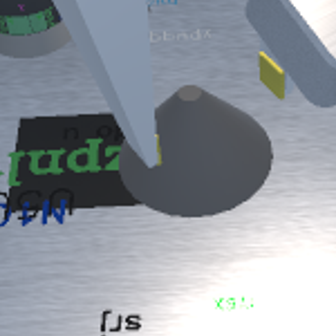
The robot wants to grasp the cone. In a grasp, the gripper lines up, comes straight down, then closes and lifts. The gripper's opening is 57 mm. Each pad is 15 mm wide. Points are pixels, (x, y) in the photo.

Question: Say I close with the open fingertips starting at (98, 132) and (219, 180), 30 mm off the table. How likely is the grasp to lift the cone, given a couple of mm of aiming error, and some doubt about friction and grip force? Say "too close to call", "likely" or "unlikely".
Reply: unlikely
